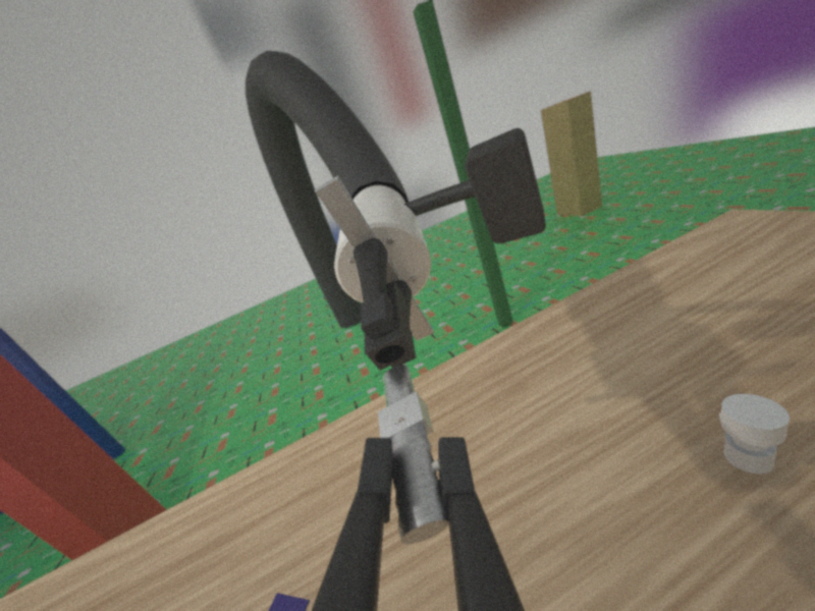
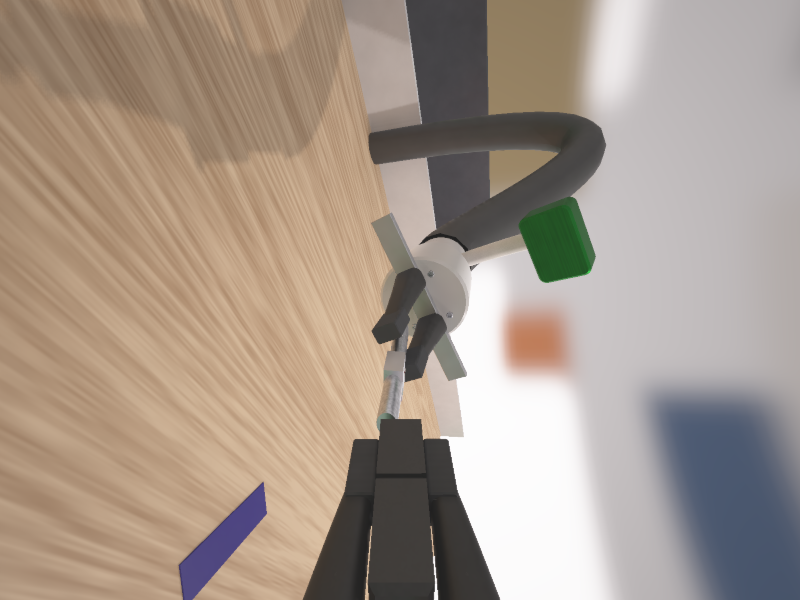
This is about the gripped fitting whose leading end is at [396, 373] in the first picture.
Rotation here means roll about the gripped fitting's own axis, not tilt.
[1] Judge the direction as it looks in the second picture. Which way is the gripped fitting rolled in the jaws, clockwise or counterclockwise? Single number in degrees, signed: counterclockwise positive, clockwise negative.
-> -29
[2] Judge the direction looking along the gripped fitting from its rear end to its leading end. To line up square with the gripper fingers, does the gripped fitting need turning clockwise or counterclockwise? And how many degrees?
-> Clockwise, 29°
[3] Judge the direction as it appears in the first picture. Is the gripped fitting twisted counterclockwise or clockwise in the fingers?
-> Counterclockwise
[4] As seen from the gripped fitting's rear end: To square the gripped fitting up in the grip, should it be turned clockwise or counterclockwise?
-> Clockwise
